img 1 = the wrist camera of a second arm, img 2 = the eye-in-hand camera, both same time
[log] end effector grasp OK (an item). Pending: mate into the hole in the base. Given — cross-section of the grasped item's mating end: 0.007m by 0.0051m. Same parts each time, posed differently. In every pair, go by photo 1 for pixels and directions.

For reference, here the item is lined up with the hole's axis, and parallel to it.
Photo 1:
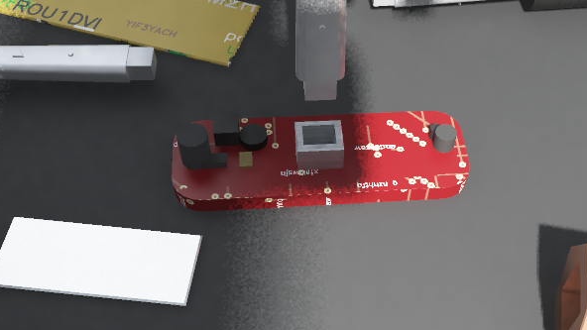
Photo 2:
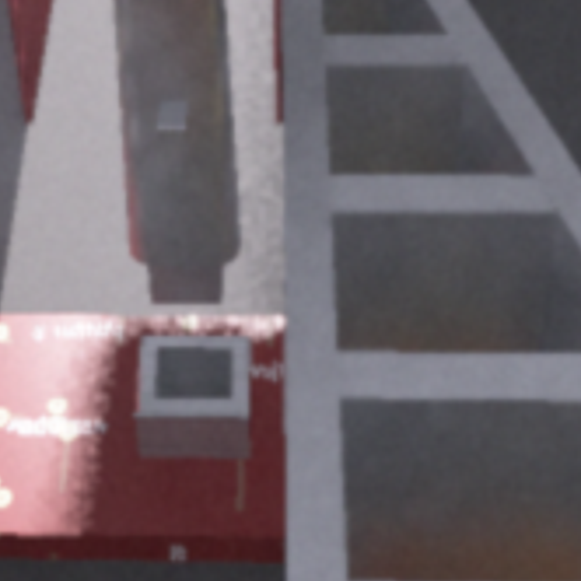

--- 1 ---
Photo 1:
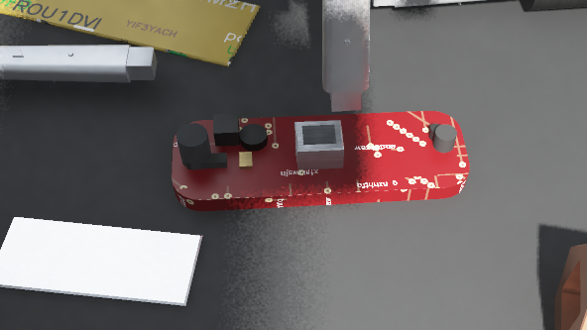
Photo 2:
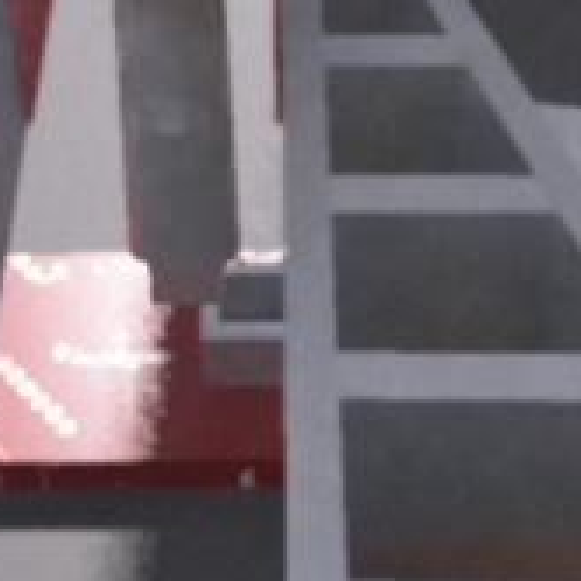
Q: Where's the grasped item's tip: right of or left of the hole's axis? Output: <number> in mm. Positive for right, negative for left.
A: 6.1
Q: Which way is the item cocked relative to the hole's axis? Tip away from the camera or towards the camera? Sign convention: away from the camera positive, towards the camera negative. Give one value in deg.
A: -2
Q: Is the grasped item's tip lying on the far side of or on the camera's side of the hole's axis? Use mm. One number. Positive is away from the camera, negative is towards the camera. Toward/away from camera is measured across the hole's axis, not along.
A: 4.3
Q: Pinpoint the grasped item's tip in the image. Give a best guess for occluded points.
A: [345, 103]

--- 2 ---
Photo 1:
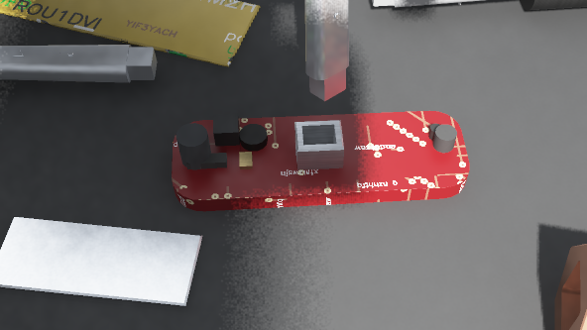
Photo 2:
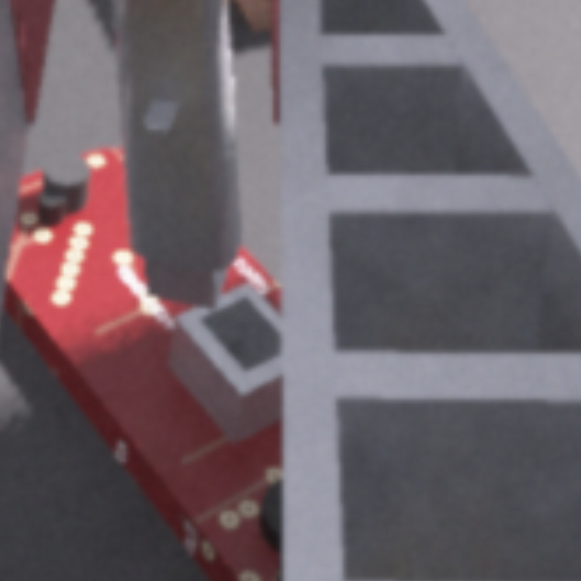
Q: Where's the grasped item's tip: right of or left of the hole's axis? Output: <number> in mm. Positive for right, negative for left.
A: 1.9
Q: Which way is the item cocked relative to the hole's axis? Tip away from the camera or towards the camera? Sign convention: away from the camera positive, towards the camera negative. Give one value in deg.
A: -10
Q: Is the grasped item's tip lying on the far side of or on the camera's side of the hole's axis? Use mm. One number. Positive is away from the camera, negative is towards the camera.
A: 6.6
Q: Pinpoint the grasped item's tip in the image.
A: [327, 91]

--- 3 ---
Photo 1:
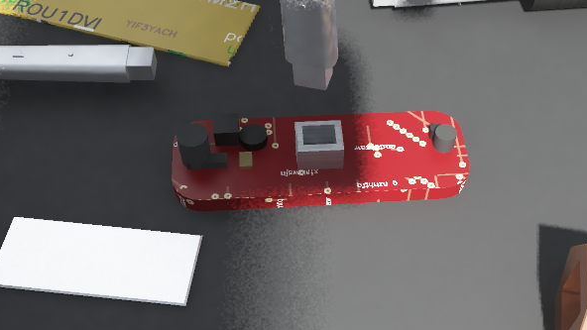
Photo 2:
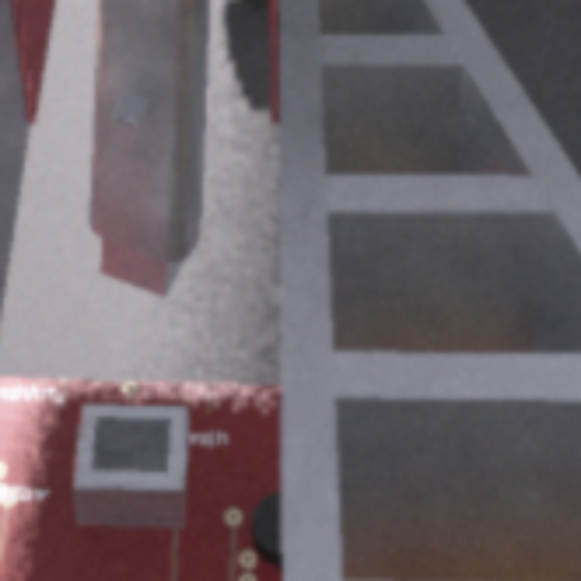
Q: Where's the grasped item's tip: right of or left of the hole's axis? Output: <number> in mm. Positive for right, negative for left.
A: -1.4
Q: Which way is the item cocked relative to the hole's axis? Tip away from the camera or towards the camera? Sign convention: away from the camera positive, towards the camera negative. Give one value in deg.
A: -1
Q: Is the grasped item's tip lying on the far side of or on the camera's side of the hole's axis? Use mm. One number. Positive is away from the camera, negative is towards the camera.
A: -4.9
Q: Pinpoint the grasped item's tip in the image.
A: [313, 79]
